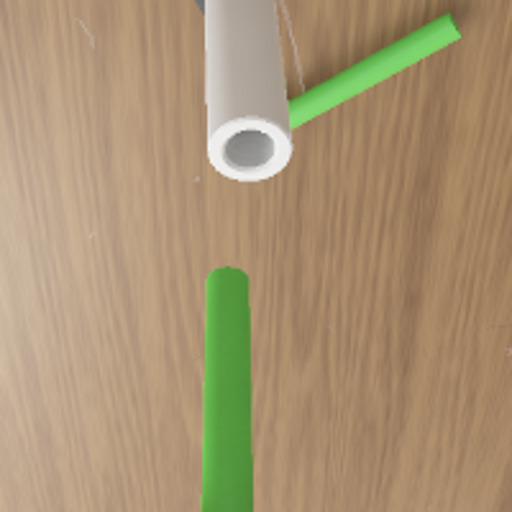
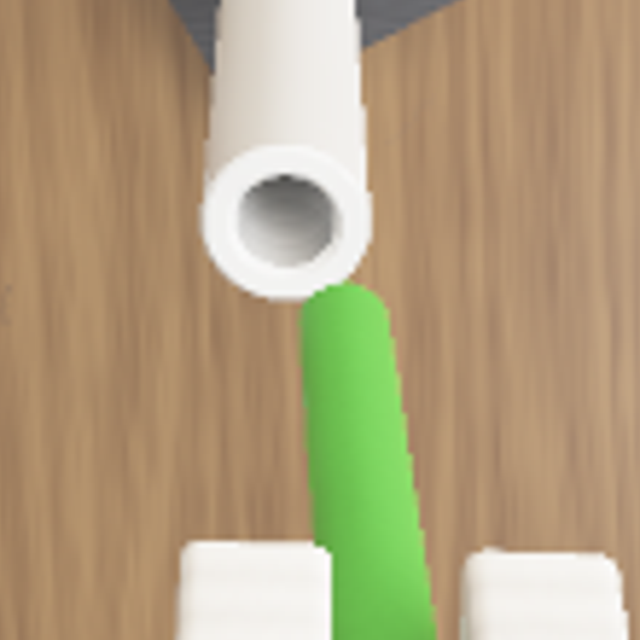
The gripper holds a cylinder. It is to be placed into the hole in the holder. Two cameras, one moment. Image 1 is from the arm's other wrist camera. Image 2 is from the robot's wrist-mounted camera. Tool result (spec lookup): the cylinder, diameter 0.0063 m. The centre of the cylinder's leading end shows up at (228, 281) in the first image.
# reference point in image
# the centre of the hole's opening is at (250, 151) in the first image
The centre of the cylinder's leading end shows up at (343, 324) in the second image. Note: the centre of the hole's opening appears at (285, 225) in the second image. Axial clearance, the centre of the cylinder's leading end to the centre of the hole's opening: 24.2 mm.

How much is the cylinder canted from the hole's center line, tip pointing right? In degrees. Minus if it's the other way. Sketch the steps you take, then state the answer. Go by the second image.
Tip at (343, 324)
30 mm back along its center line: (370, 564)
If it were straight, that would be at (353, 580)
The difference has a component of 16.7 px right
At about 17.61 px/mm, that's 16.7 / 17.61 = 0.9 mm
Its back end leans asin(0.9 / 30) = 2° that way, so its tip points left
Final answer: -2
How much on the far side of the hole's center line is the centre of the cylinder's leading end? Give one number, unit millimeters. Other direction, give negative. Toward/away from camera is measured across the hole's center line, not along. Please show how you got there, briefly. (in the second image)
The second image: tip at (343, 324), hole at (285, 225)
The first image: tip at (228, 281), hole at (250, 151)
Let g be the gap along the axis, d the offset away from the second image's camera, and s the offset to the right in the second image
s ≈ 4.2 mm
In the second image it looks 6.7 mm out along the axis: 0.44 g + 0.9 d - 0.02 s = 6.7
In the first image it looks 18.7 mm out along the axis: 0.65 g - 0.76 d - 0.06 s = 18.7
Solving: g = 24.2 mm, d = -4.3 mm
Final answer: -4.3
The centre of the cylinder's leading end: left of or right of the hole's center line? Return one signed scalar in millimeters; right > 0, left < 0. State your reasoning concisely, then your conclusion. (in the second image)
Tip at (343, 324), hole at (285, 225)
Gap along the axis ≈ 24.2 mm
Pushed straight in, it lands at (337, 176)
Its miss has a component of 53.0 px right
Scale that way ≈ 12.57 px/mm
Offset = 53.0 / 12.57 = 4.2 mm
Final answer: 4.2
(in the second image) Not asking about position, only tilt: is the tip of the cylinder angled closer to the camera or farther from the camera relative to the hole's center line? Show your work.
Tip at (343, 324)
30 mm back along its center line: (370, 564)
If it were straight, that would be at (353, 580)
The difference has a component of 15.2 px closer to the camera
At about 15.55 px/mm, that's 15.2 / 15.55 = 1.0 mm
Its back end leans asin(1.0 / 30) = 2° that way, so its tip points farther from the camera
Final answer: Farther
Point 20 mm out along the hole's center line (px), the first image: (256, 240)
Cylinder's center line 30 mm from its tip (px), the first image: (227, 465)
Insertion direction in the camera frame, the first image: [0.06, -0.65, 0.76]
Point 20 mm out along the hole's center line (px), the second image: (283, 349)
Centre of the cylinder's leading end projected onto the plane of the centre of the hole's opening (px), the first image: (223, 171)
